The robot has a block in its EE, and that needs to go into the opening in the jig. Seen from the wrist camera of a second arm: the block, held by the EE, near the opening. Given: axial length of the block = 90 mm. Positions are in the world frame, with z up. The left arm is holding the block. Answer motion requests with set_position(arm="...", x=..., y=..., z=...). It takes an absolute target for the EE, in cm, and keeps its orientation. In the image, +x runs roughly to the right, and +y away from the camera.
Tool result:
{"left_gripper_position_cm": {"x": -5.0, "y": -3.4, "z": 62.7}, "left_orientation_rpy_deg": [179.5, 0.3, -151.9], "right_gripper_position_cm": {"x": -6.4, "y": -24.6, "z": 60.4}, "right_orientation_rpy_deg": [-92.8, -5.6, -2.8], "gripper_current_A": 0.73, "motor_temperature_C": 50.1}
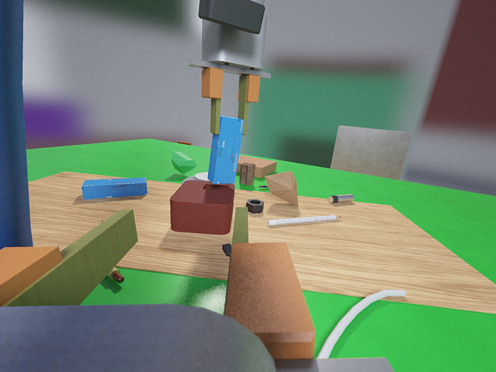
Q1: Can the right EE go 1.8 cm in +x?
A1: set_position(arm="right", x=-4.6, y=-24.6, z=60.4)
